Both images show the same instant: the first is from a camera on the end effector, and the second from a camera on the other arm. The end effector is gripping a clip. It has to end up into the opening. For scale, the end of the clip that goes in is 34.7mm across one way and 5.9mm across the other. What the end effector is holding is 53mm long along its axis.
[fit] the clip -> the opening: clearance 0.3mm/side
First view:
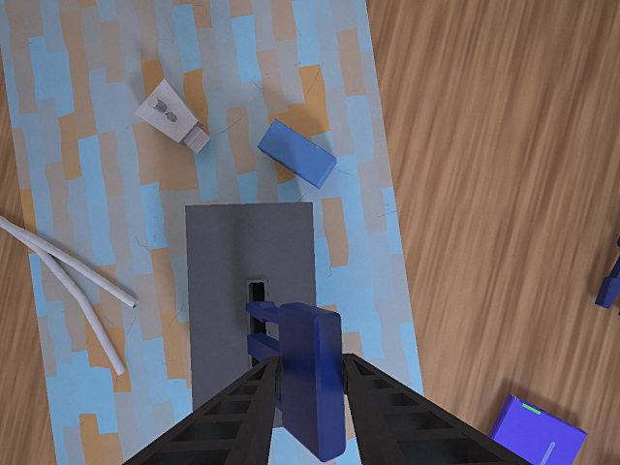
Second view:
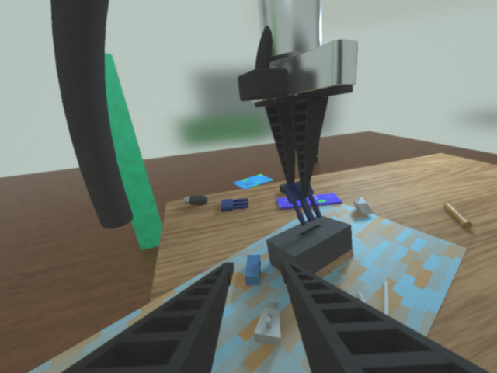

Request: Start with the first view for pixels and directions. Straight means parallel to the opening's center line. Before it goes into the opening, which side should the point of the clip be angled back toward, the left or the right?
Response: It should be angled back toward the right.

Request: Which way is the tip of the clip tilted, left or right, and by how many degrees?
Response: Left, 25 degrees

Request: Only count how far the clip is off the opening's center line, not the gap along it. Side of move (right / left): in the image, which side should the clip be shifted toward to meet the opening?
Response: Right

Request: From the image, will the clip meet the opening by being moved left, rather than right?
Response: No

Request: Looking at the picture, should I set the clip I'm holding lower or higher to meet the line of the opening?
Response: higher

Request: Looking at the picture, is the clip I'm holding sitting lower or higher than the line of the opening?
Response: lower
